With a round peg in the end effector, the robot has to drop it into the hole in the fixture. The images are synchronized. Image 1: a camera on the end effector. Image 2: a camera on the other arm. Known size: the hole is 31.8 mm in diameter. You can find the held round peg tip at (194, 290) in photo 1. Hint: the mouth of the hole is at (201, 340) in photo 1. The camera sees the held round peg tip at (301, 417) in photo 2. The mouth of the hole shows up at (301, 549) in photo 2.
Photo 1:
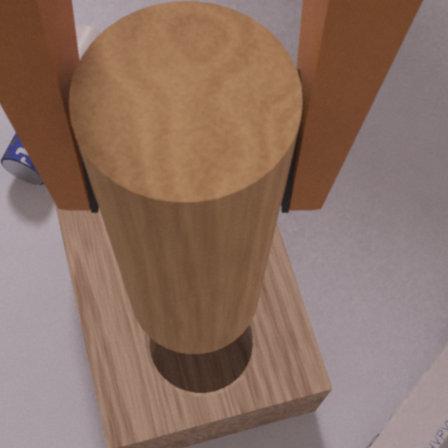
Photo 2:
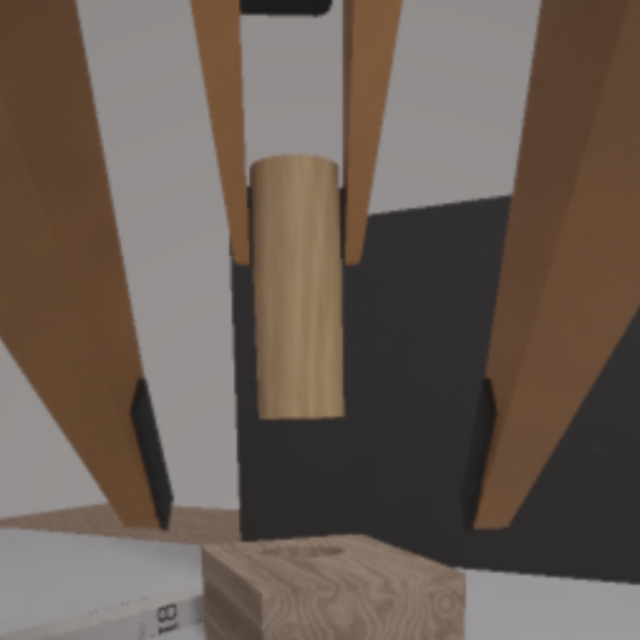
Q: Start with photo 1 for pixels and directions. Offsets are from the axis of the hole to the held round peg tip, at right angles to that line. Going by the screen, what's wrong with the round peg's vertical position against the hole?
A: It's low

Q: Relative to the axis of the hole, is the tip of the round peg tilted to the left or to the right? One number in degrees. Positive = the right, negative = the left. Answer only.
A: -1

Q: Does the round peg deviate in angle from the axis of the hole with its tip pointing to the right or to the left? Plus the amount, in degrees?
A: Left, 1°

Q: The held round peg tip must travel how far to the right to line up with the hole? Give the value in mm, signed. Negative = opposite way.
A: 1

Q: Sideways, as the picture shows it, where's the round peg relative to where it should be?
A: Too far left

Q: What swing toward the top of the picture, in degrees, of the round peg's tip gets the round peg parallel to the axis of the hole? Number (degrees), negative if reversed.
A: -1

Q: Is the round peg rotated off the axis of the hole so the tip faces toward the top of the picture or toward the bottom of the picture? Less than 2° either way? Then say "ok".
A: ok
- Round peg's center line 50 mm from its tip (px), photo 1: (190, 204)
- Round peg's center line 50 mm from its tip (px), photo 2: (297, 274)
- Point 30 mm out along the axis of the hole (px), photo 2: (300, 470)
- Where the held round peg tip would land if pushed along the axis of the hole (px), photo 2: (303, 548)
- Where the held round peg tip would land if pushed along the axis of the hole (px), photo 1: (198, 342)

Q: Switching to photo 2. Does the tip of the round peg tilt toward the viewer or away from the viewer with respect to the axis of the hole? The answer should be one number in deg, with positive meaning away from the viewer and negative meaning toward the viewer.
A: -1
